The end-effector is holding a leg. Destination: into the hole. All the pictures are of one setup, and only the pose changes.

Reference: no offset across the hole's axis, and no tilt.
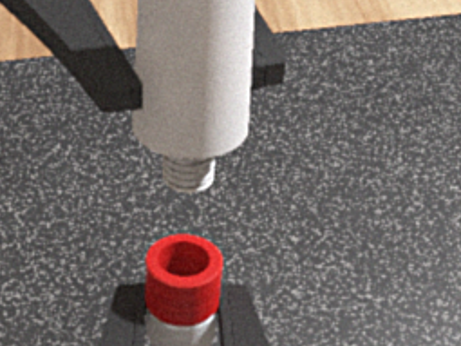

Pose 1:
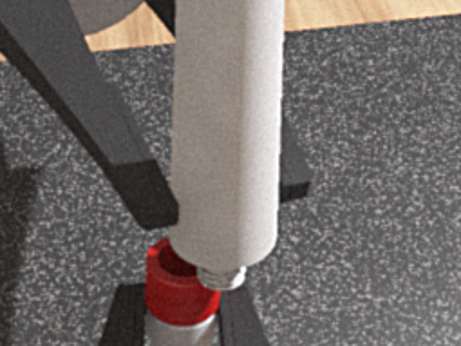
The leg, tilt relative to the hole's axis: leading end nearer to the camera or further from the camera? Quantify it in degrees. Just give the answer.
1° further

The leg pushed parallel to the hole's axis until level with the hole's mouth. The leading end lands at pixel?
(220, 278)

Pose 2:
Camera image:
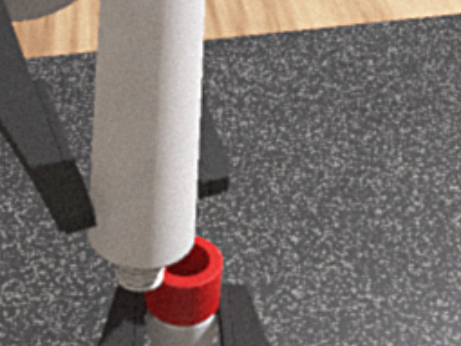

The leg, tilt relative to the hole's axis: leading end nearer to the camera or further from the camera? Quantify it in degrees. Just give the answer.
1° nearer

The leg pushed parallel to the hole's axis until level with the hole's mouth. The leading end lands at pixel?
(139, 277)

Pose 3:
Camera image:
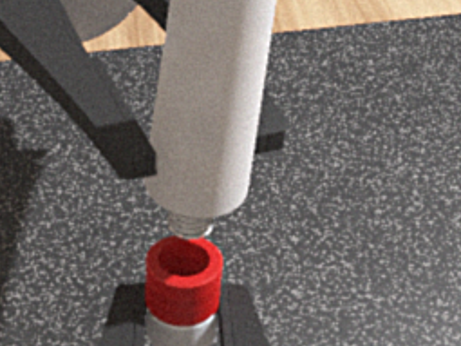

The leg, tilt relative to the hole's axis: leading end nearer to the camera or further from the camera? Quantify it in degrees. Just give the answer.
3° further

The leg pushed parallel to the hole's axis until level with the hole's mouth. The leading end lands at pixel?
(188, 243)

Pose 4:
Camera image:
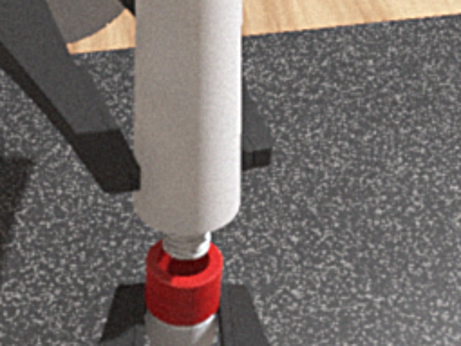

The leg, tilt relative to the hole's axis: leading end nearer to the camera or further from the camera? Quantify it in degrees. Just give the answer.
1° further

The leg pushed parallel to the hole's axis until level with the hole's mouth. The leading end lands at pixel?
(185, 260)

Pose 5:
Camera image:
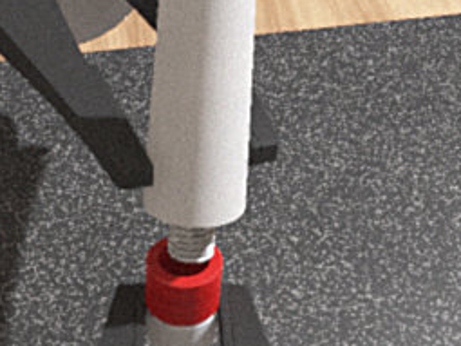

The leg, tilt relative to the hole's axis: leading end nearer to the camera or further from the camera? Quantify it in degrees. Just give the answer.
11° nearer

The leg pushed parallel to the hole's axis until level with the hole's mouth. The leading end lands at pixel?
(190, 254)

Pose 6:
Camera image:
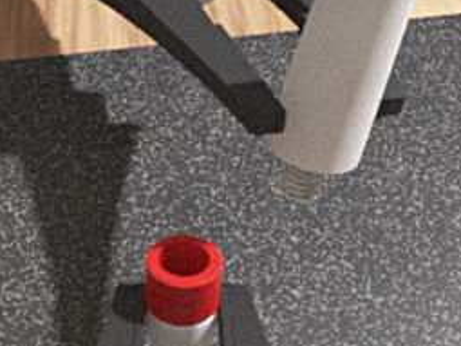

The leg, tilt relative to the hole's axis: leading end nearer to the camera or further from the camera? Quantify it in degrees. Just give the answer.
3° nearer

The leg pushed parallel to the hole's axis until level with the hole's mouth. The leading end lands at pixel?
(293, 205)

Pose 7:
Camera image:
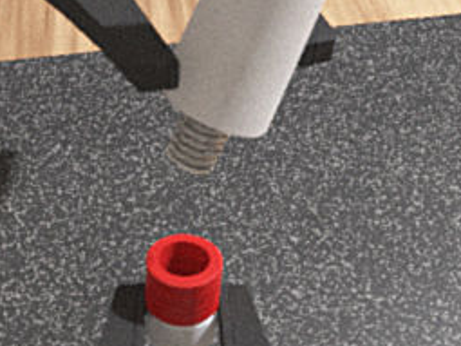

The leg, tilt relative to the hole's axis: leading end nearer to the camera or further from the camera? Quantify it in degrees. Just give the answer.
9° nearer

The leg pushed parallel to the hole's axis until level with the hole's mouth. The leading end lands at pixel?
(184, 258)
